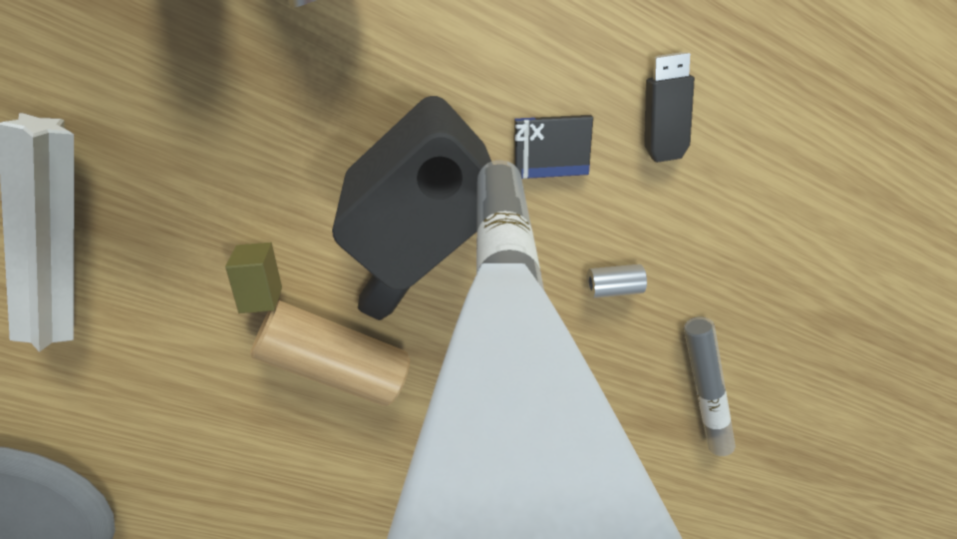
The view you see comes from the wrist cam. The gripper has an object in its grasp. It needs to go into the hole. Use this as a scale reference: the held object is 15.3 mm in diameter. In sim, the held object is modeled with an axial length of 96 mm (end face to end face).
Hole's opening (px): (439, 178)
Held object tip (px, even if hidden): (499, 180)
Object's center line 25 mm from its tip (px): (501, 206)
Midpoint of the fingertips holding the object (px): (501, 311)
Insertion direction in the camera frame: [-0.11, -0.49, 0.86]
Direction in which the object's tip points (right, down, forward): [0.00, -0.46, 0.89]
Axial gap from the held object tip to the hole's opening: 2 mm
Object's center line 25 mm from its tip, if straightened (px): (510, 209)
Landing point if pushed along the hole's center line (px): (498, 178)

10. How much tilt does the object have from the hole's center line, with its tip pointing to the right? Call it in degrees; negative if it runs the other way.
6

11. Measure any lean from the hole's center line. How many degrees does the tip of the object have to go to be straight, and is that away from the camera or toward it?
4°, toward the camera

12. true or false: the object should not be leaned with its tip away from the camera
true

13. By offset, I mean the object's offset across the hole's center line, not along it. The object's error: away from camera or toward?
Away from the camera.
